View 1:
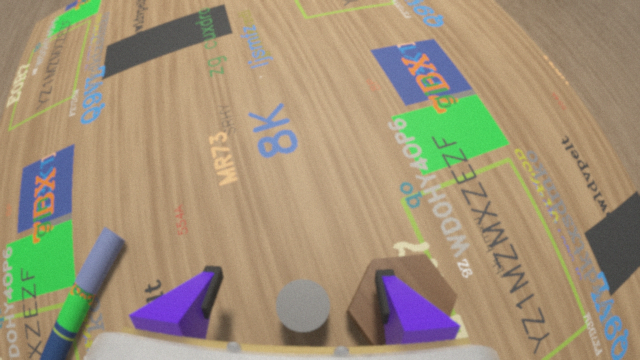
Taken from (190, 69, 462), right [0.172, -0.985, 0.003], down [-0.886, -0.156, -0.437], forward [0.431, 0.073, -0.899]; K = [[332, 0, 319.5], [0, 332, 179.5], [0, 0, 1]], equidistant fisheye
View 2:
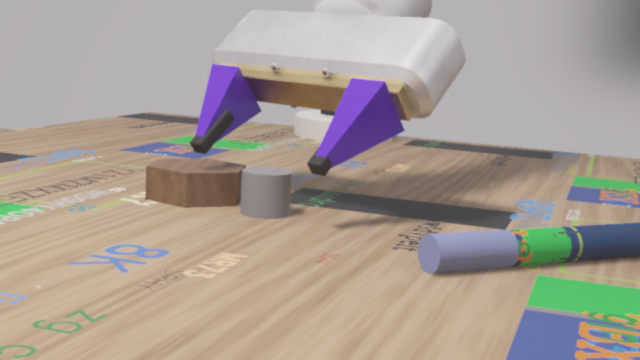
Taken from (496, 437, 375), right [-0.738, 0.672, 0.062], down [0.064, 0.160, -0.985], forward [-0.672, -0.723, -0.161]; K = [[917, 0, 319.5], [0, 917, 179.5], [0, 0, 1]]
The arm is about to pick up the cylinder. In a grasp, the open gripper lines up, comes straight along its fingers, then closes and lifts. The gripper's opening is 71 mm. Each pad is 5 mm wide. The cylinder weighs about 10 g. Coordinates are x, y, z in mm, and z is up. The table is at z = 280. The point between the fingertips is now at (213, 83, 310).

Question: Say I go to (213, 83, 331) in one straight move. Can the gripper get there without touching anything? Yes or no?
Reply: Yes
